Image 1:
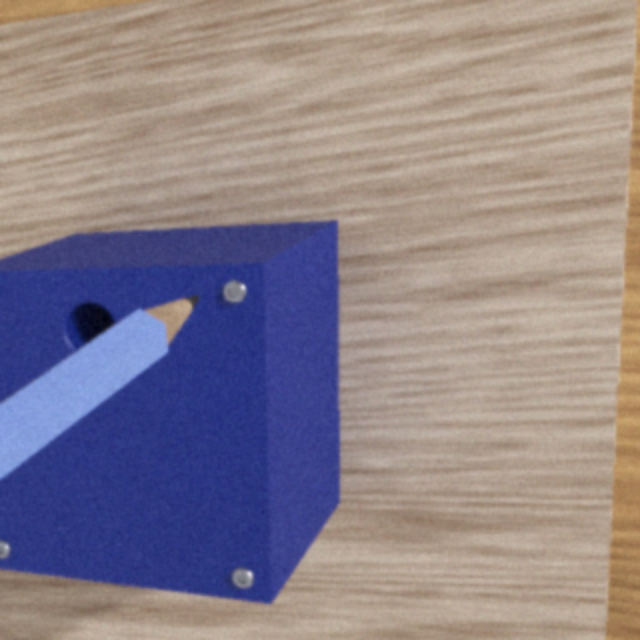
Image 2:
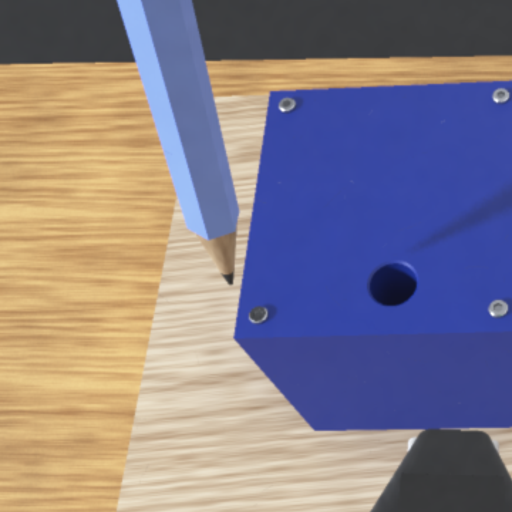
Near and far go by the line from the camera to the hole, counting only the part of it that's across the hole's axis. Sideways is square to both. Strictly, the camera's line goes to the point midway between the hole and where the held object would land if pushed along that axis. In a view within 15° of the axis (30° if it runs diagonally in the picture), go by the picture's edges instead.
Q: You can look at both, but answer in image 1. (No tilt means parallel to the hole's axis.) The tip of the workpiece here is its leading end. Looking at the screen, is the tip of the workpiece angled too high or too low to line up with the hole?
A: Too high

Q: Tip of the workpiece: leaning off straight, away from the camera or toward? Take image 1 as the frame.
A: Toward

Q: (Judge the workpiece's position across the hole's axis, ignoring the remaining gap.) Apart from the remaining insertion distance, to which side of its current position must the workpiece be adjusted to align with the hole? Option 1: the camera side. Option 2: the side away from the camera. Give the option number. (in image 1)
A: 2

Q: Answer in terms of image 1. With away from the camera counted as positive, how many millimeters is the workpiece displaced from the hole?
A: -31.1 mm

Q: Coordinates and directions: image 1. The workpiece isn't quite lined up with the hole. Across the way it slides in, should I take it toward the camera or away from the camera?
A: away
